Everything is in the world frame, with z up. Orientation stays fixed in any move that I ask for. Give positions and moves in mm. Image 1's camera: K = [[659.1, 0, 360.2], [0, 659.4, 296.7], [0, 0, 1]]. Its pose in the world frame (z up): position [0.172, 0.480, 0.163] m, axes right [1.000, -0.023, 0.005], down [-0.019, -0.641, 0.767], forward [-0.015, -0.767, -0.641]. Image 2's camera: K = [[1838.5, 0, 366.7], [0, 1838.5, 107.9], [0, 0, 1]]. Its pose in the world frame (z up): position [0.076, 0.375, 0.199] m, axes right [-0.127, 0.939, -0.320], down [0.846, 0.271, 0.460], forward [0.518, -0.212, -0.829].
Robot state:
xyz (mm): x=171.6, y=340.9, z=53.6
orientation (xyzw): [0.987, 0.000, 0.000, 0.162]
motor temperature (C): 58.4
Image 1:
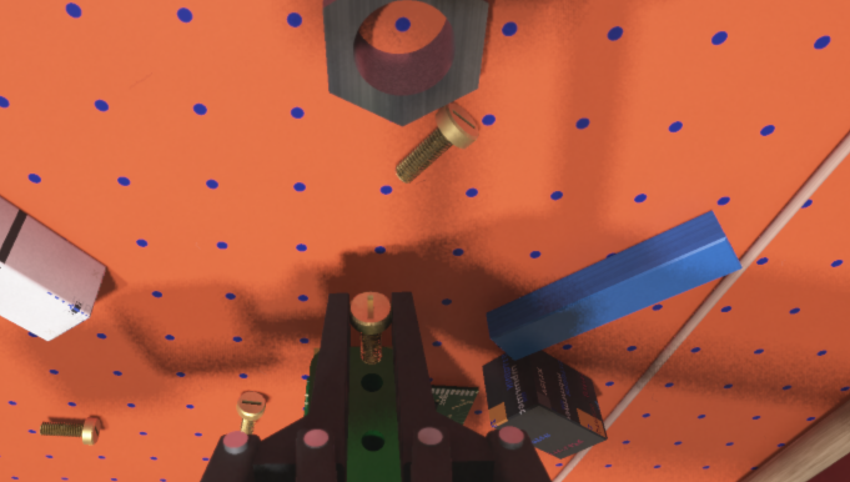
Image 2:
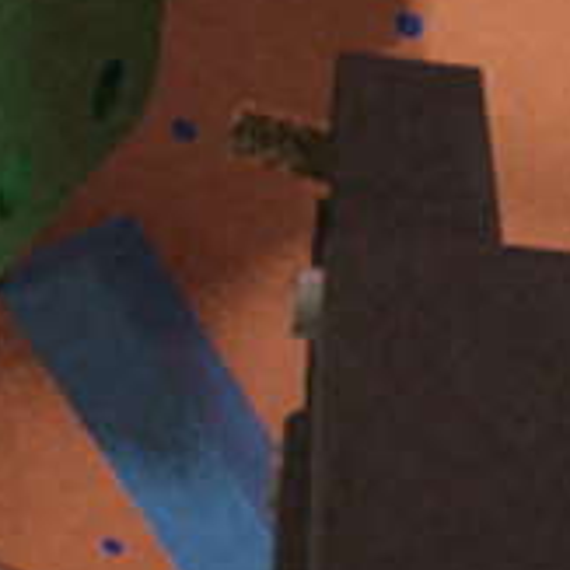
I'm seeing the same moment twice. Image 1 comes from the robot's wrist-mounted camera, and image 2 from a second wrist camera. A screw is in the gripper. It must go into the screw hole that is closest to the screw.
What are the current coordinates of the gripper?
x=171.6, y=340.9, z=53.6
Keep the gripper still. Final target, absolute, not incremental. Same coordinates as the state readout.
x=171.6, y=340.9, z=53.6
